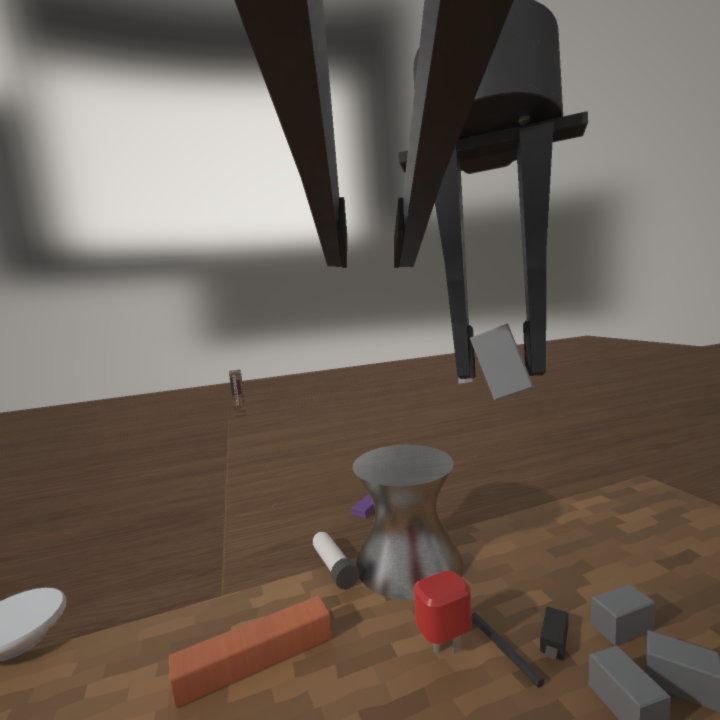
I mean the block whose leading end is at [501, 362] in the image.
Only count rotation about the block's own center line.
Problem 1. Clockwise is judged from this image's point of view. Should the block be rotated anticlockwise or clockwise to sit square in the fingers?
Clockwise
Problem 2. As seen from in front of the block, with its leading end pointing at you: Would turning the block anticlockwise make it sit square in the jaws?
No
